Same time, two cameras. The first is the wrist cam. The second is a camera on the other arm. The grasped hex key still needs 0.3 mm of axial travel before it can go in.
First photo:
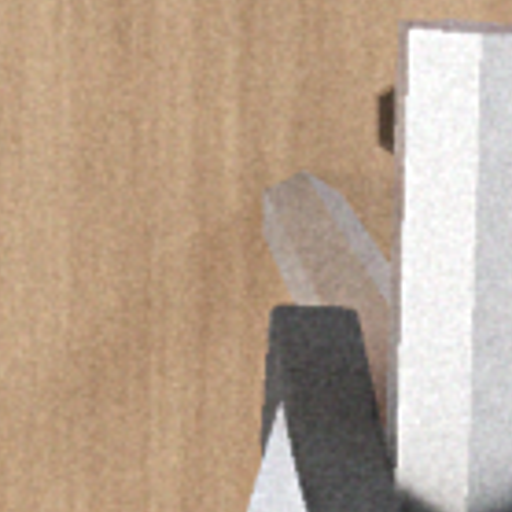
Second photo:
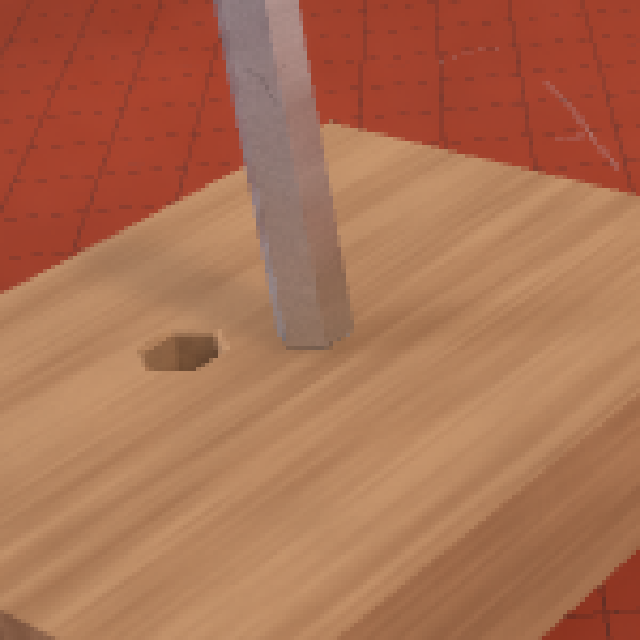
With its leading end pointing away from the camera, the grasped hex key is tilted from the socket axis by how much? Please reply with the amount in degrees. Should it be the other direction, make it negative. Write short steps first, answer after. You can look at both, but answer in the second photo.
Leading end at (316, 335)
30 mm back along its center line: (267, 64)
If it were straight, that would be at (278, 66)
The difference has a component of 4.5 px further from the camera
At about 3.58 px/mm, that's 4.5 / 3.58 = 1.3 mm
Its back end leans asin(1.3 / 30) = 2° that way, so its leading end points nearer to the camera
So: -2

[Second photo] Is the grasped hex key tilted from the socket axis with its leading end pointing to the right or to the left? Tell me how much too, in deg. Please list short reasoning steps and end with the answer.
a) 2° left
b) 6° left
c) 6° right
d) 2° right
Leading end at (316, 335)
30 mm back along its center line: (267, 64)
If it were straight, that would be at (278, 66)
The difference has a component of 10.0 px to the left
At about 10.32 px/mm, that's 10.0 / 10.32 = 1.0 mm
Its back end leans asin(1.0 / 30) = 2° that way, so its leading end points to the right
So: d
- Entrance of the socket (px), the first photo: (419, 123)
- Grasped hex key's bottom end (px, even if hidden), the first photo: (301, 212)
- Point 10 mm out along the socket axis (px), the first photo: (432, 141)
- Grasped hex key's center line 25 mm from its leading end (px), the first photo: (336, 274)
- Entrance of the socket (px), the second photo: (182, 348)
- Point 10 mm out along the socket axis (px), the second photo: (167, 263)
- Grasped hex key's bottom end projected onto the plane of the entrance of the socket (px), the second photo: (316, 338)
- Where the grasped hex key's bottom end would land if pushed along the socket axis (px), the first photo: (301, 212)
